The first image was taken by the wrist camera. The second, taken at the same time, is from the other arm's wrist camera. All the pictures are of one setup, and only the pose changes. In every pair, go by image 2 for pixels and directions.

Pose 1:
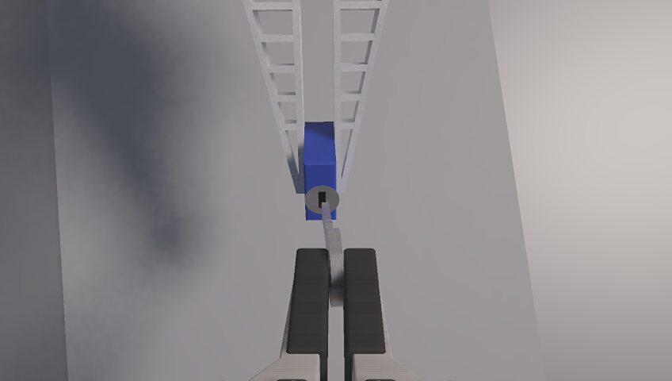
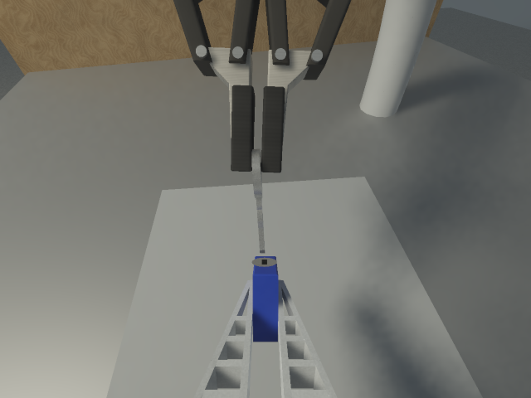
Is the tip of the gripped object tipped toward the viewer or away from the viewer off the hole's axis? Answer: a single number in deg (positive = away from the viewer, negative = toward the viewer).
+11
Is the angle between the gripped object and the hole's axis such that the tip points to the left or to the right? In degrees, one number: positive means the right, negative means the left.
+3
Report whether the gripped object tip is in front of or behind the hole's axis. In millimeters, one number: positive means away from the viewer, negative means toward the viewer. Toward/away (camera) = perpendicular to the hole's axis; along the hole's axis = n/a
-0.9
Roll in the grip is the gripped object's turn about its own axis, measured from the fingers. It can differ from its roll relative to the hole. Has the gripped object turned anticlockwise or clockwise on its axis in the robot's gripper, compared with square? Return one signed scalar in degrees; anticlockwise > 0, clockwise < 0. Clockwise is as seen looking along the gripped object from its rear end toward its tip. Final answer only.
+1
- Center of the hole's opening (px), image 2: (264, 262)

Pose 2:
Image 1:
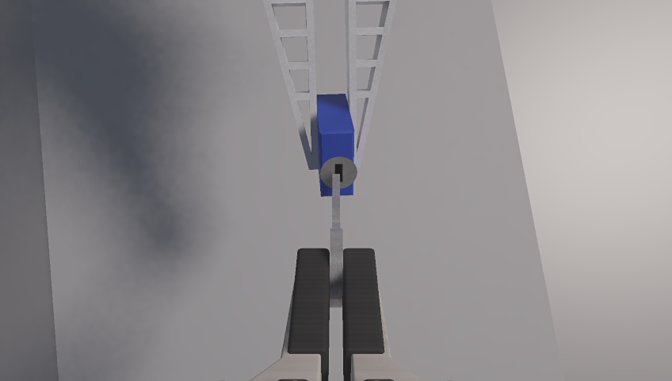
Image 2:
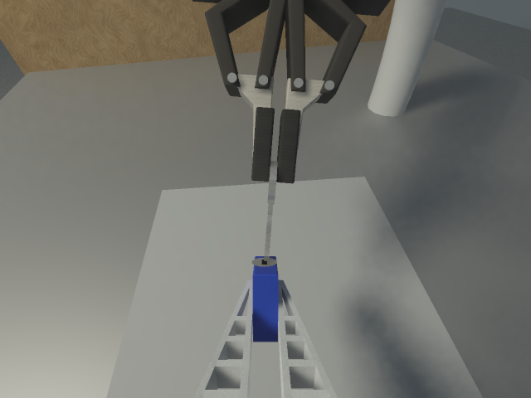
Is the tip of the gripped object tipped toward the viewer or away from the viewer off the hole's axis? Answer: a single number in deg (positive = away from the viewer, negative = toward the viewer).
-9
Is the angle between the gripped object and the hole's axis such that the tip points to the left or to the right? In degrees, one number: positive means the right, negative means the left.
-4
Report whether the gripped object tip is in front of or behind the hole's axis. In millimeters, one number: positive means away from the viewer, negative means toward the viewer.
+1.0
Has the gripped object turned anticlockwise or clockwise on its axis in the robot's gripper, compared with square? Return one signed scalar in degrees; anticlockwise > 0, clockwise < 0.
-1
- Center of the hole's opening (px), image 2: (264, 262)

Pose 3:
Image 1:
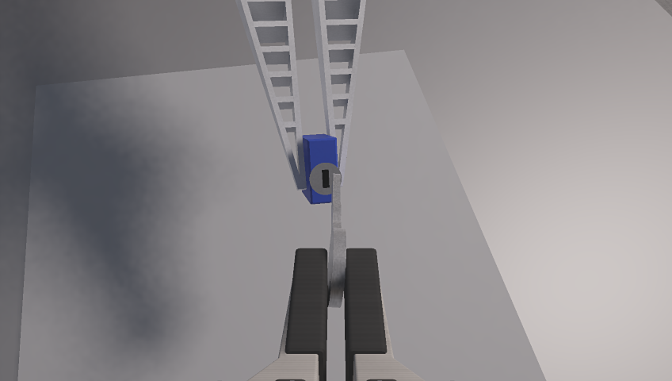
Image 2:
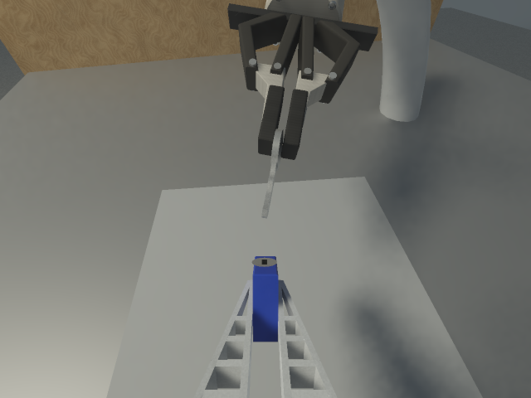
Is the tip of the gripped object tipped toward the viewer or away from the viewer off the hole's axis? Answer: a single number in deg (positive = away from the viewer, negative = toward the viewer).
-32
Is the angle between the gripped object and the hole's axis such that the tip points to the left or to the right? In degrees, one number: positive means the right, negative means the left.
-10
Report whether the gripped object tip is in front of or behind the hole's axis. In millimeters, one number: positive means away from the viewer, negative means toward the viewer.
-4.3
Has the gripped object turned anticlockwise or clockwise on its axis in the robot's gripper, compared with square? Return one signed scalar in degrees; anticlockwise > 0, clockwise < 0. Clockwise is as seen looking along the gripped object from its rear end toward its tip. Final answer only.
-5
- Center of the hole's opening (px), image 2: (264, 262)

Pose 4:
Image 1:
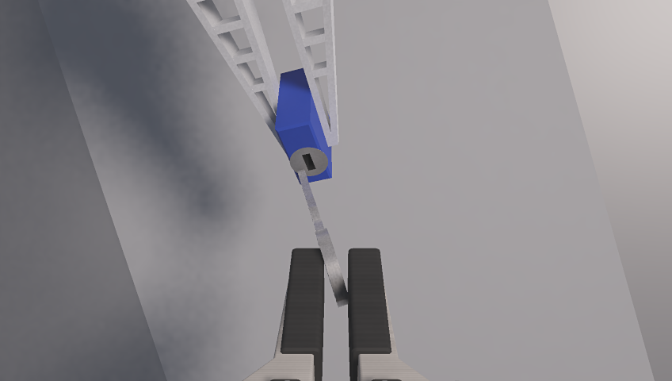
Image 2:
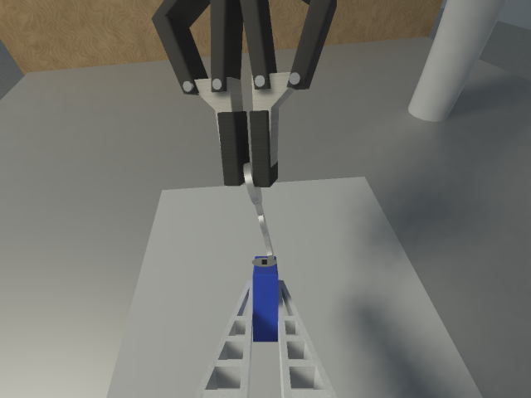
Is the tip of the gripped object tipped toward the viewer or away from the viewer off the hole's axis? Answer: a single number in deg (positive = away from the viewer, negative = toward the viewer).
-4
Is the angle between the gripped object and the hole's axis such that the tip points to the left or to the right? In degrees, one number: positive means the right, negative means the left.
+14
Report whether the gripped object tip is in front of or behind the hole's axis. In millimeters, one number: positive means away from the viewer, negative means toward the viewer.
+3.5
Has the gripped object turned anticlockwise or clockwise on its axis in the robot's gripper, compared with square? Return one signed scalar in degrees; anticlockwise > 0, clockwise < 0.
+9
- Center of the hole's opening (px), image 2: (264, 262)
